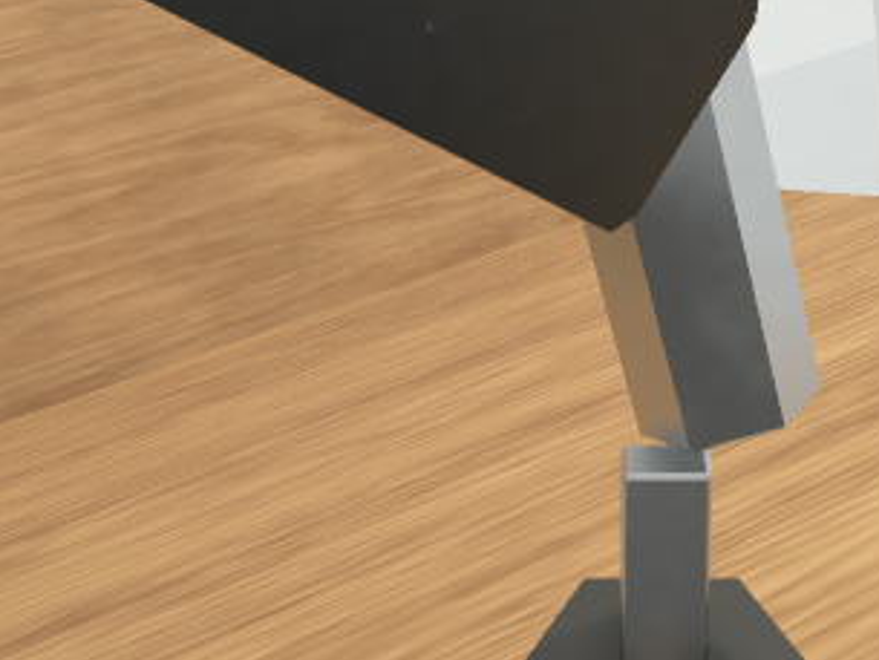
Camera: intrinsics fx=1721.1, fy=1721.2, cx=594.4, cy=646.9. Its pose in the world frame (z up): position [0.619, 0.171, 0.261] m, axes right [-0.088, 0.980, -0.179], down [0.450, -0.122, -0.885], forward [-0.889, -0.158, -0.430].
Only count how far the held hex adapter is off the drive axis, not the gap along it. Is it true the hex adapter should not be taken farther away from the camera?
Yes

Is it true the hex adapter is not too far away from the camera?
No

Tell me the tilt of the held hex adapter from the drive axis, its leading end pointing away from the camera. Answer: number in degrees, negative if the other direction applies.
1.4

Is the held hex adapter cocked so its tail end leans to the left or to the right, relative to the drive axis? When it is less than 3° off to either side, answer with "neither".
left

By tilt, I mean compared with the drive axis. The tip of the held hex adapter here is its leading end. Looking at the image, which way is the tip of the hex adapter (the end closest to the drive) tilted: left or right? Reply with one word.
right

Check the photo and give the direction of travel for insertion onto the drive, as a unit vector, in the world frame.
[0.00, -0.17, -0.98]

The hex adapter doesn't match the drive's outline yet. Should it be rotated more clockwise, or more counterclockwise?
It should be rotated more clockwise.

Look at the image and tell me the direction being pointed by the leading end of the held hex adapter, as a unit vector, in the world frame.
[-0.03, 0.08, -1.00]

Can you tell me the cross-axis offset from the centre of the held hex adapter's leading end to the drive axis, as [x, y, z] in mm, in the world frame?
[4.6, -4.4, 0.8]

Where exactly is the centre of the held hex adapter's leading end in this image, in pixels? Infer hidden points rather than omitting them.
x=731, y=414

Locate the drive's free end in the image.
x=666, y=458

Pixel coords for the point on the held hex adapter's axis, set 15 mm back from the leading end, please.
x=682, y=214

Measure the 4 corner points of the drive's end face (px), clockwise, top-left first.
x=627, y=445, x=703, y=445, x=706, y=472, x=627, y=472

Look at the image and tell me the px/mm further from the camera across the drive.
5.0

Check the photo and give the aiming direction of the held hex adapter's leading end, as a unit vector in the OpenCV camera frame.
[0.26, 0.86, 0.44]

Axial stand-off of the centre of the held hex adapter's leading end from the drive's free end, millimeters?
1.8 mm

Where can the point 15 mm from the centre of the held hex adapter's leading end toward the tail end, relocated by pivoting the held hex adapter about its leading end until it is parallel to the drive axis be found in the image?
x=737, y=206

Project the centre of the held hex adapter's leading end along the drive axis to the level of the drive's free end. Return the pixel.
x=730, y=437

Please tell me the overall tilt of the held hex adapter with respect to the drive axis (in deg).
14.6°
